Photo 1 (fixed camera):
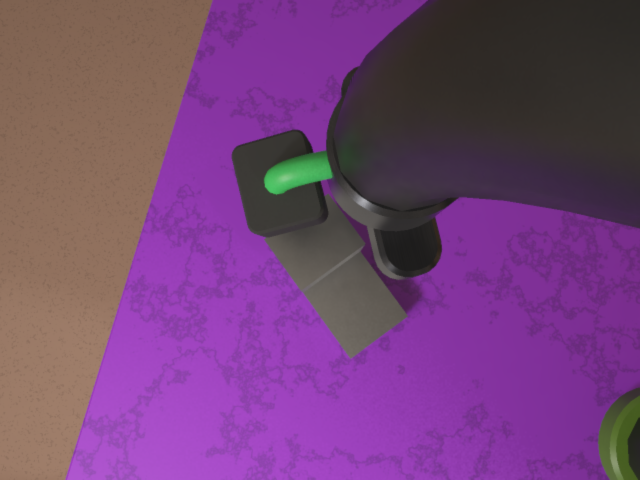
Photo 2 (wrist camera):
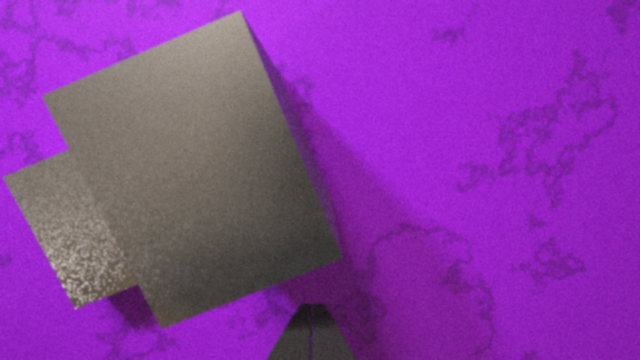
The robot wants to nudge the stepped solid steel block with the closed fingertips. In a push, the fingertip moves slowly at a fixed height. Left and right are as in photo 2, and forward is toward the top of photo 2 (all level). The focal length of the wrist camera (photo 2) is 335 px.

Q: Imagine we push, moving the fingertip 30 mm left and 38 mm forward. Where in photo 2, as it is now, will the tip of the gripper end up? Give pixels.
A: [212, 207]

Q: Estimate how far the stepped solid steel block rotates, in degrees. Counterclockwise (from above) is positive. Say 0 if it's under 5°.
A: 0

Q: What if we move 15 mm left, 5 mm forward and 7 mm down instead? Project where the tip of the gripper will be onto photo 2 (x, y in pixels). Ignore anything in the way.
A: [268, 299]
